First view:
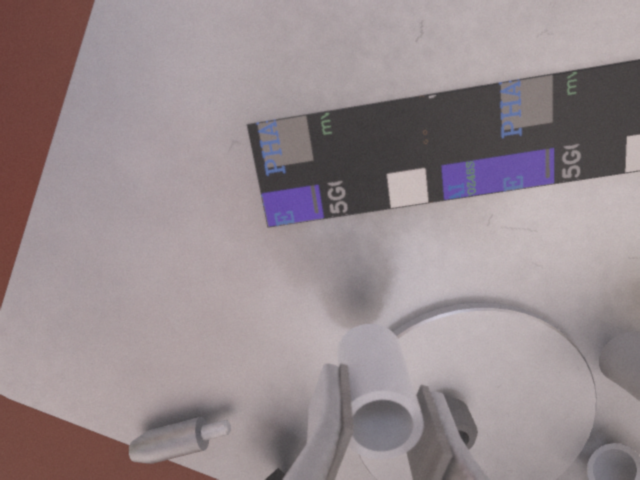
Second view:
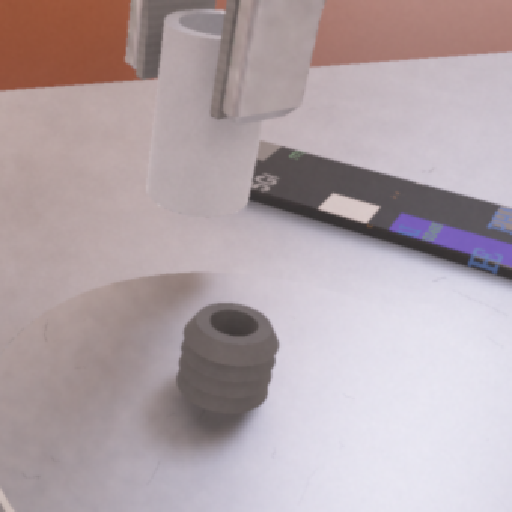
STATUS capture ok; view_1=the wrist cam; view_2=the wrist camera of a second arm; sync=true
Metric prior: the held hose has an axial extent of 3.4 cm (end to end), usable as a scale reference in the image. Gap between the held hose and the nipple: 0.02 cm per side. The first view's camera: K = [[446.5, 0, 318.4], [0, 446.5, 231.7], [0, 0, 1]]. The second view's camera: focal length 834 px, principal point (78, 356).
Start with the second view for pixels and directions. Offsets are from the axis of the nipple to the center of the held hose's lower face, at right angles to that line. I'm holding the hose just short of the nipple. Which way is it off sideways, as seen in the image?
Left.
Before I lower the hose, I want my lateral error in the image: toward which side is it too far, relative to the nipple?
The left.
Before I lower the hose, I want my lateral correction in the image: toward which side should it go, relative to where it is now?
The right.
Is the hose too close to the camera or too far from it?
Too far
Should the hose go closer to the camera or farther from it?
Closer
